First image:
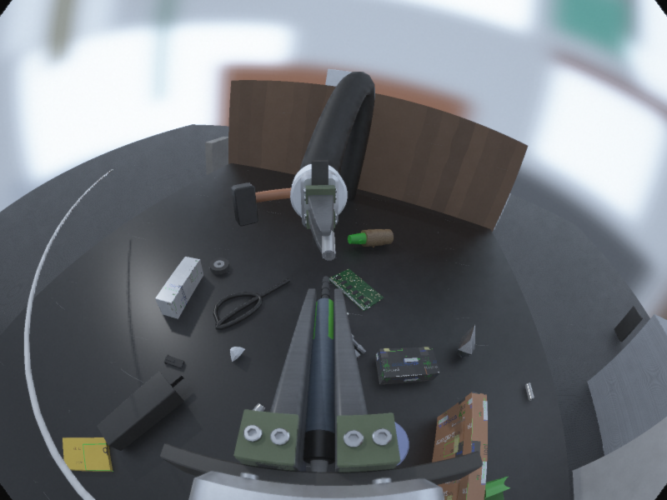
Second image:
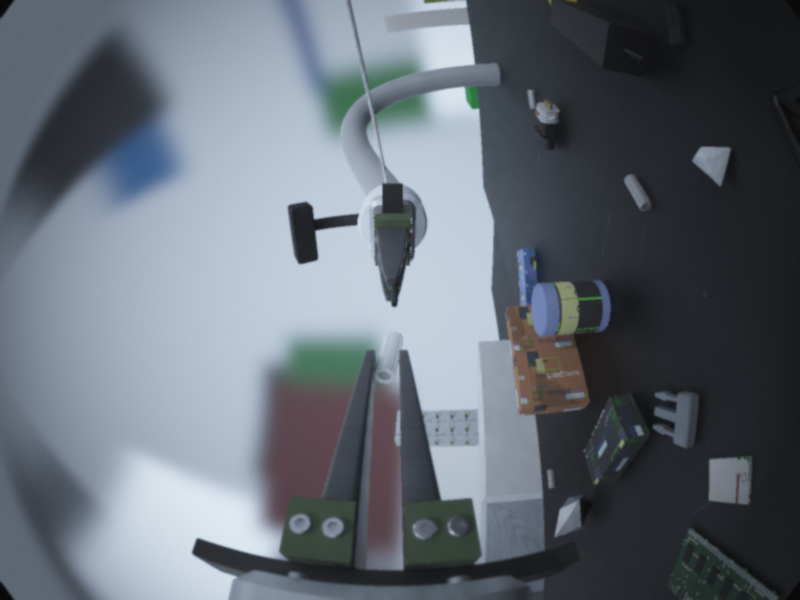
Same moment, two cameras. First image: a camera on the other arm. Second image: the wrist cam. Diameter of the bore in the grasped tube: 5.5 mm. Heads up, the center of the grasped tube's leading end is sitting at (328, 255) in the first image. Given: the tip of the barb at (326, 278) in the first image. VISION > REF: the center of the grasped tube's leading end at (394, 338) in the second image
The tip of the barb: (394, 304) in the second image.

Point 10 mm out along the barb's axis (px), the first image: (326, 270)
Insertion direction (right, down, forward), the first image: [0.00, 0.47, -0.88]
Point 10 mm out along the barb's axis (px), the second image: (394, 314)
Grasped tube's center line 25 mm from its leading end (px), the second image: (385, 371)
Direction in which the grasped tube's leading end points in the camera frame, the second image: [0.15, -0.50, 0.85]
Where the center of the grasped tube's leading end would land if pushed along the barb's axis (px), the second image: (394, 306)
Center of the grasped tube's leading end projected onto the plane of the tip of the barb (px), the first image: (328, 278)
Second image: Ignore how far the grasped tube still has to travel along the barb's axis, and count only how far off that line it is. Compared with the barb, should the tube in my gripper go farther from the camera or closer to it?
It should go closer to the camera.
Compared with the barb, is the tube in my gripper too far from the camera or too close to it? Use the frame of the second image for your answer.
It's too far from the camera.
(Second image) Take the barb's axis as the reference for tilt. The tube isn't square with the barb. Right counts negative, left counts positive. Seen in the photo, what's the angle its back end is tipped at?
9°
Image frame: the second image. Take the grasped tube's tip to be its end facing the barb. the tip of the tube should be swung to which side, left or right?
left
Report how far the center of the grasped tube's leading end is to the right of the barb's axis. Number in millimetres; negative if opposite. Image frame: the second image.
0.0
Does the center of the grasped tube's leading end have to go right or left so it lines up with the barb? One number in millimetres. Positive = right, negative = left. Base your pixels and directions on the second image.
0.0
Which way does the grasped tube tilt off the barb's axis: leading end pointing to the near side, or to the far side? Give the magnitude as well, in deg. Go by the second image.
Far side, 2°
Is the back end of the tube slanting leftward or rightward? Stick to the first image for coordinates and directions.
It slants leftward.
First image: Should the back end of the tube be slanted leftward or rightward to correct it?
It should be slanted rightward.
